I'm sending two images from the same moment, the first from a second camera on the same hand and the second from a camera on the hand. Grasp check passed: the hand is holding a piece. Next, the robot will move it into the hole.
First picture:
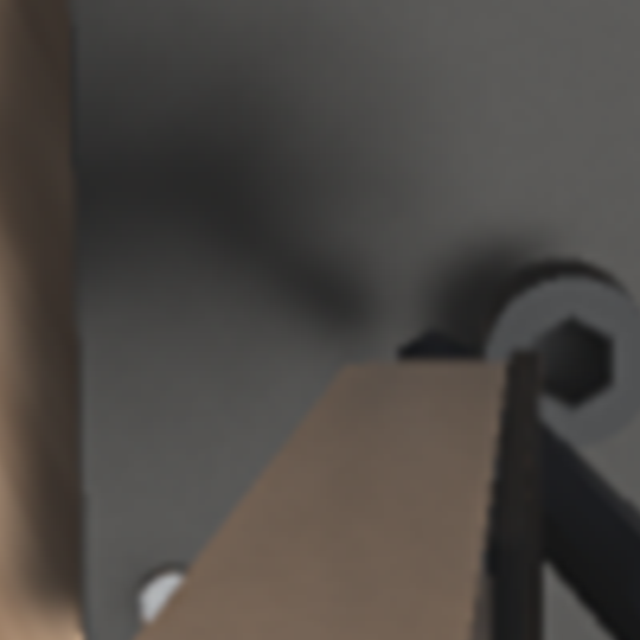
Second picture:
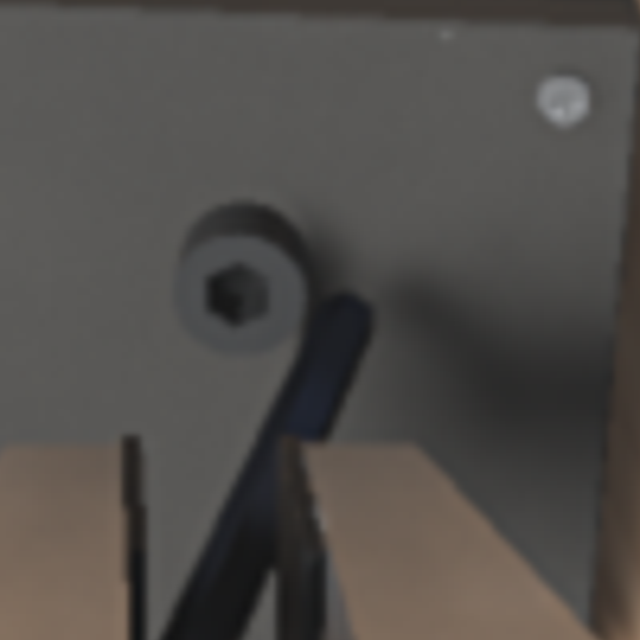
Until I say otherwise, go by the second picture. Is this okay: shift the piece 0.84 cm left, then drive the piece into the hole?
Not yet. Tilt the piece's tail end 8.7 degrees right, pivoting on its tip. Then make that move, and push it straight in.
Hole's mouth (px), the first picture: (571, 363)
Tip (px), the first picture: (430, 367)
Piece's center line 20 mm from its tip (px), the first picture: (507, 448)
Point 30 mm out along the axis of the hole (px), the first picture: (632, 495)
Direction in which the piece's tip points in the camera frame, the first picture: [-0.29, -0.04, 0.96]
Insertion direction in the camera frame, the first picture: [-0.14, -0.04, 0.99]
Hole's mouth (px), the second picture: (238, 296)
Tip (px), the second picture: (348, 316)
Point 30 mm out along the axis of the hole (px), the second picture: (208, 482)
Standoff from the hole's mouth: 0.16 cm
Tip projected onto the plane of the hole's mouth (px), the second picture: (349, 307)
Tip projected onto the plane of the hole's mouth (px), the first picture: (429, 361)
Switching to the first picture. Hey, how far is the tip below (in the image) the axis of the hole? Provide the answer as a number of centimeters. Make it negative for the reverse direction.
-0.04
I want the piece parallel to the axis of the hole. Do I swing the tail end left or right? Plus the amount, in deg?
8.7 degrees left
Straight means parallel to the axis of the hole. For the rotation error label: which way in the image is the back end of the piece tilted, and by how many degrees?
Right, 8.7°
